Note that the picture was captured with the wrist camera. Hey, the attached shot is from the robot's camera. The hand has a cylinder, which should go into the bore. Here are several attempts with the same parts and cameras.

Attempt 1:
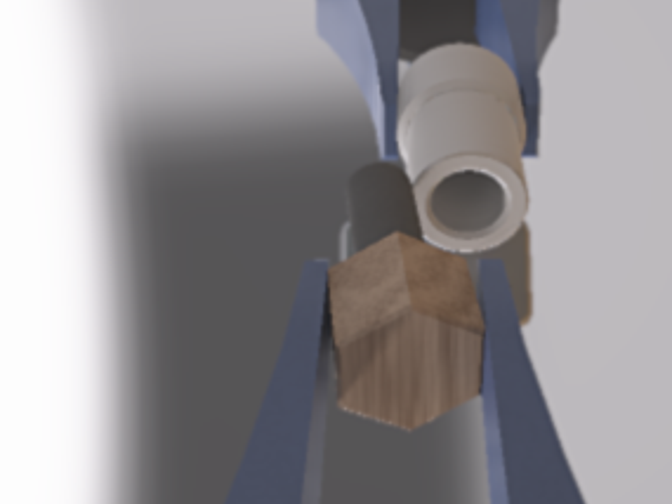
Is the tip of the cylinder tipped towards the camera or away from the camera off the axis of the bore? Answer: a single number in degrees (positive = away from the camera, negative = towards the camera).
0
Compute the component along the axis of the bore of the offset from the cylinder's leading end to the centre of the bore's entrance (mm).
1

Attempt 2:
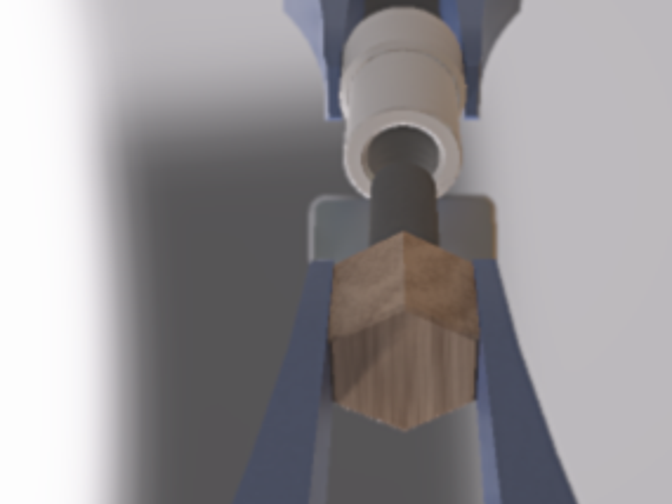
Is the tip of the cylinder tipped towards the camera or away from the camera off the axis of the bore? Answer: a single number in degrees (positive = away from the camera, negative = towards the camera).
0
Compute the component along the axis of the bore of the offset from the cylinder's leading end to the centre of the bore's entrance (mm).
7

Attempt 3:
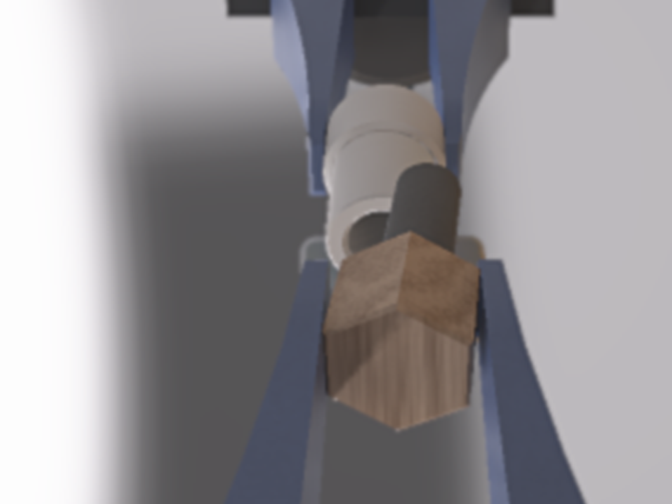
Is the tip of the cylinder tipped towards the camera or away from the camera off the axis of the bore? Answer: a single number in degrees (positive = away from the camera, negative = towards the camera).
0
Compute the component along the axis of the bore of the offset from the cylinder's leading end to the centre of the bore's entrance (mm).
4

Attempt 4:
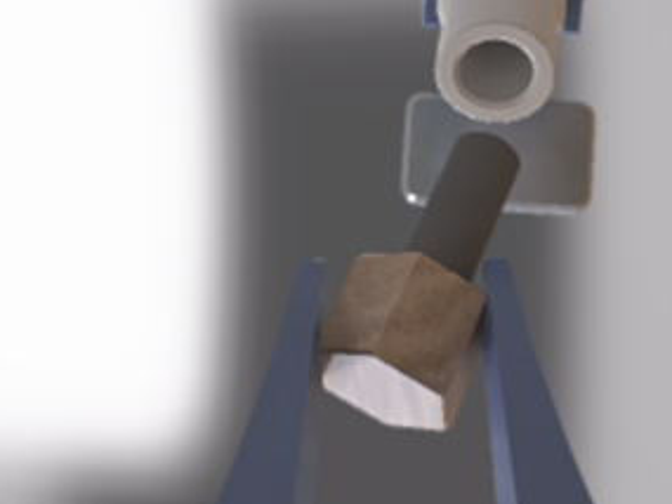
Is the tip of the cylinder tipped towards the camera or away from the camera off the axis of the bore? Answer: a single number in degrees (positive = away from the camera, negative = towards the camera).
-16
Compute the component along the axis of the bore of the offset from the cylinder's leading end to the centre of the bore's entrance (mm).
15

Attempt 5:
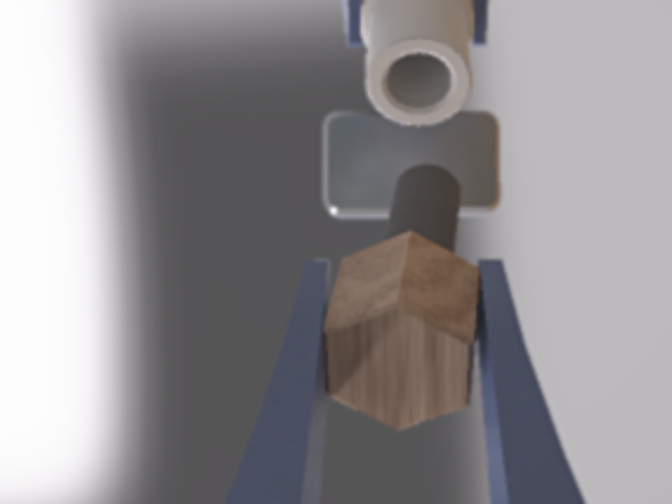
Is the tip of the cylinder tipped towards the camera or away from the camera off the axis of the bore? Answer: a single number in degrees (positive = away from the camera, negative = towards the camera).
6
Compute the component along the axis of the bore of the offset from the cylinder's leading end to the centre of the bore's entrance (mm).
29

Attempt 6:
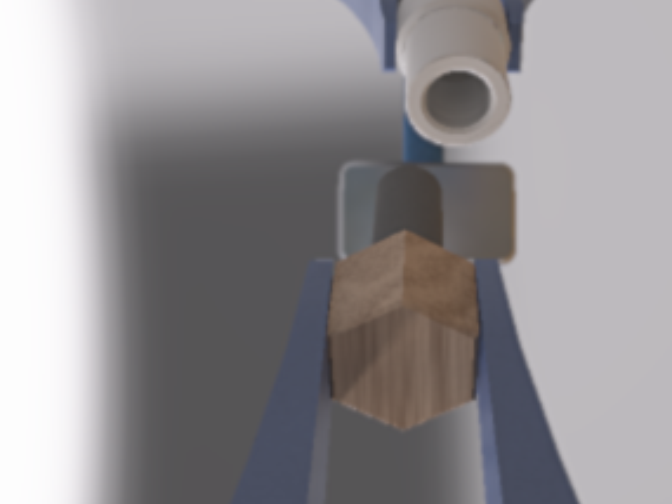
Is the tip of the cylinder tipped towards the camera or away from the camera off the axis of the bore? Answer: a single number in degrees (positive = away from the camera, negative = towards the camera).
2
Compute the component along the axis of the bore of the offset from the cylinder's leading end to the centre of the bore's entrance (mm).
27

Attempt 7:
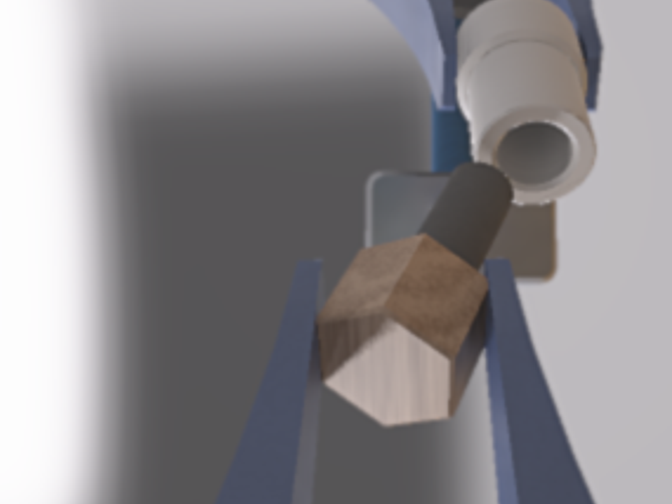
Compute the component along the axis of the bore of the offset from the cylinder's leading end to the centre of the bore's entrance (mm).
4

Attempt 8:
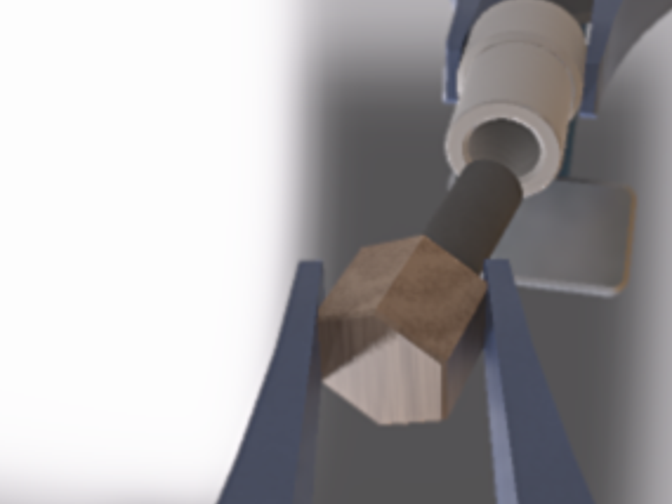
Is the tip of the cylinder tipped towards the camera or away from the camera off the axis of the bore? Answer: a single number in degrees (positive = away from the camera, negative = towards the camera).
-4
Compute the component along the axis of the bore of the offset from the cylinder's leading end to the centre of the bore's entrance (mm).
11
